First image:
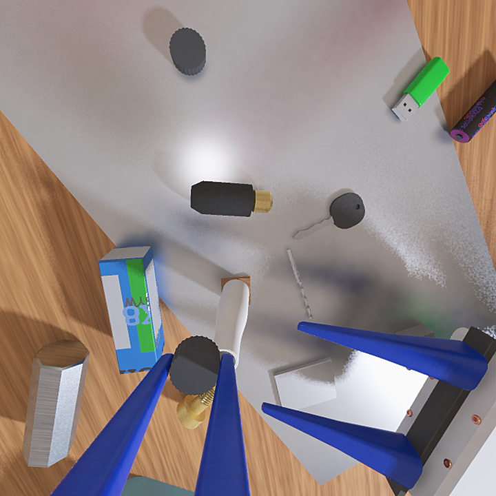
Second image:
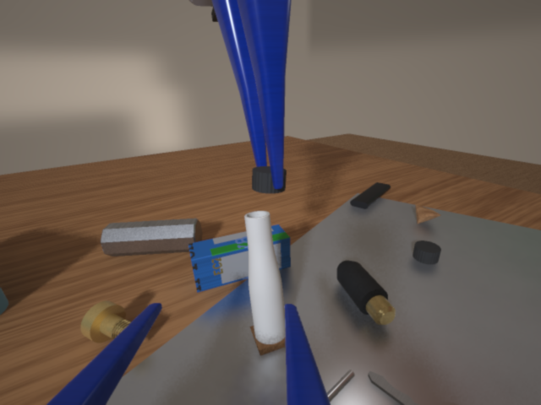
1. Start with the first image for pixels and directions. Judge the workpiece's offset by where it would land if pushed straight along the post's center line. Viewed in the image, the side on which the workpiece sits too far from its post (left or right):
Left
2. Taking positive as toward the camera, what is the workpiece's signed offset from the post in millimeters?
+9 mm
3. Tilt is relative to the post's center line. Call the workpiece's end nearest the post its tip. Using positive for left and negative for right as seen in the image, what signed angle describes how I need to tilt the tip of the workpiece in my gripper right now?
-6.1°
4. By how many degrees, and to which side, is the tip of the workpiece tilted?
6.1° to the left
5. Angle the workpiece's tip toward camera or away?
toward
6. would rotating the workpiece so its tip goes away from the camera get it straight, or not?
no
